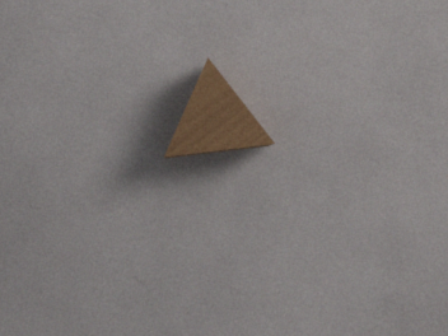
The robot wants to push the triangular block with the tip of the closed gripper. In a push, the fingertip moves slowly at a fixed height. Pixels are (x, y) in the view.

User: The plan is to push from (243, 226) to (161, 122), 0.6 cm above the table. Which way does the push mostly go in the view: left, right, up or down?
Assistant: up

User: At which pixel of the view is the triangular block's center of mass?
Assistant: (214, 120)

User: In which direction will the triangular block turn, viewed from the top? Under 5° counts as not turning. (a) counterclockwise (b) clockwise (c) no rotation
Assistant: b
